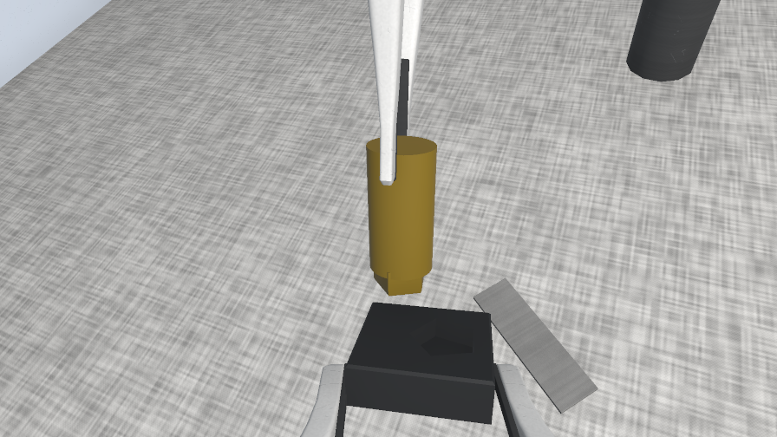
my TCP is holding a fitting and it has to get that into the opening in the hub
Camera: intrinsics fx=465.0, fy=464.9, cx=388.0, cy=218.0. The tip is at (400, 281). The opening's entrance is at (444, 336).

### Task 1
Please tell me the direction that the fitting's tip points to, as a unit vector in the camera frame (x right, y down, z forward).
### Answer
[0.01, 0.89, 0.46]
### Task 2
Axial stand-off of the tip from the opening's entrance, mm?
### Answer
9.6 mm
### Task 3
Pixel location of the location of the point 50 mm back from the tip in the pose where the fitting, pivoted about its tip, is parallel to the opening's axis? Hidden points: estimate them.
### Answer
(403, 160)
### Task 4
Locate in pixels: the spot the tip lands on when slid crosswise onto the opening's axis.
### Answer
(446, 313)
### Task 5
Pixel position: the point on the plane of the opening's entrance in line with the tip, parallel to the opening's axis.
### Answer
(400, 302)
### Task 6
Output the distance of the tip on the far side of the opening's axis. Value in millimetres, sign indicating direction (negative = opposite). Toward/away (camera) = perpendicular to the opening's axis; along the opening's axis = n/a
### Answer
23.2
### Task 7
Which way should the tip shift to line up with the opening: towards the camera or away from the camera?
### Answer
towards
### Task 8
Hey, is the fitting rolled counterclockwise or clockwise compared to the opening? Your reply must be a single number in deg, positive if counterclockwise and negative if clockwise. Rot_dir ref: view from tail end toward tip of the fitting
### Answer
1
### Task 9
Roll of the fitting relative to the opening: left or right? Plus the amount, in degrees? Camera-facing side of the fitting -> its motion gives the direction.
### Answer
right, 1°
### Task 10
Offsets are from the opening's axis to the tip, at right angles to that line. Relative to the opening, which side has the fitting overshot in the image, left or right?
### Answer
Left
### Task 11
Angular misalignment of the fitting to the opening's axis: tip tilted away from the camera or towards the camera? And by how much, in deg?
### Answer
away, 9°
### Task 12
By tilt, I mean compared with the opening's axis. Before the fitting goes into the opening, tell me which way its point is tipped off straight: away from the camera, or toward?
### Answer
Away
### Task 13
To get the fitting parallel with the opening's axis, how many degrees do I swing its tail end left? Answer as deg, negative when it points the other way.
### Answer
0
